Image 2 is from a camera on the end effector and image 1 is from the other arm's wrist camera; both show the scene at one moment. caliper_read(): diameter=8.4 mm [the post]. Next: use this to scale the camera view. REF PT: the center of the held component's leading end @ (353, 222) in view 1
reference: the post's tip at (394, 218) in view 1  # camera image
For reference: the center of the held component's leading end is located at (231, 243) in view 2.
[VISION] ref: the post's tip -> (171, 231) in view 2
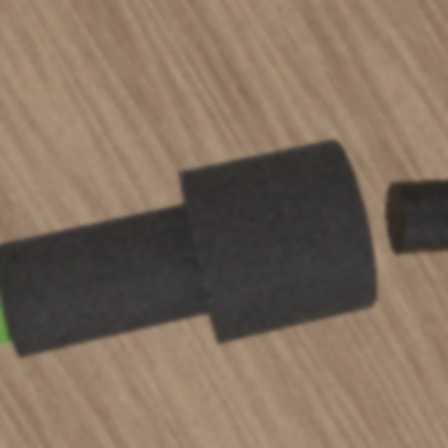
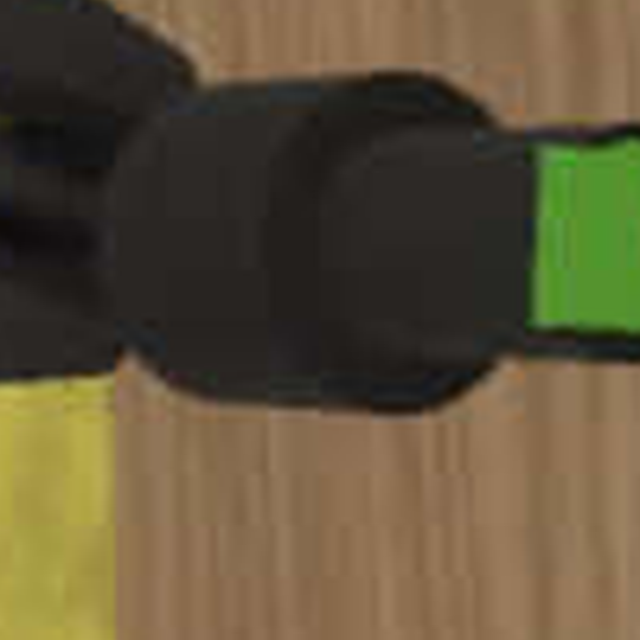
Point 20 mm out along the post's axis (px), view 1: (217, 228)
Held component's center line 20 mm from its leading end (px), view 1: (179, 262)
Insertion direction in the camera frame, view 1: [0.97, -0.05, 0.25]
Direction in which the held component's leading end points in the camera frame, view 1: [0.96, -0.22, 0.18]
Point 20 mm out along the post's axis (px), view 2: (326, 283)
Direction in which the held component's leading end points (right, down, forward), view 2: [-0.63, -0.01, 0.78]
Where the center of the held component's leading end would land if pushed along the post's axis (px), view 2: (200, 233)
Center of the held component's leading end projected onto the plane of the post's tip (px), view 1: (390, 220)
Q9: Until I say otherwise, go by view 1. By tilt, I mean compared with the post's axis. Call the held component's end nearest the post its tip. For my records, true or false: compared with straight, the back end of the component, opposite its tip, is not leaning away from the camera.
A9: False
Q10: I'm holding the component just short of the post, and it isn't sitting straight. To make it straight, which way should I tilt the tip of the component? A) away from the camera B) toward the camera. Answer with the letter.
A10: A
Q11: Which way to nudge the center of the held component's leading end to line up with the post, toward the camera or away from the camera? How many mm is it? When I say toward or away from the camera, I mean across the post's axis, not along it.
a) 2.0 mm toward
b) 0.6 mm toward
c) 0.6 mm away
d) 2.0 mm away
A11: a
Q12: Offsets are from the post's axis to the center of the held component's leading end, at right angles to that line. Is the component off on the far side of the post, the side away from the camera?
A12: Yes
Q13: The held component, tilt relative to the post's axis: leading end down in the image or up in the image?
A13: Up
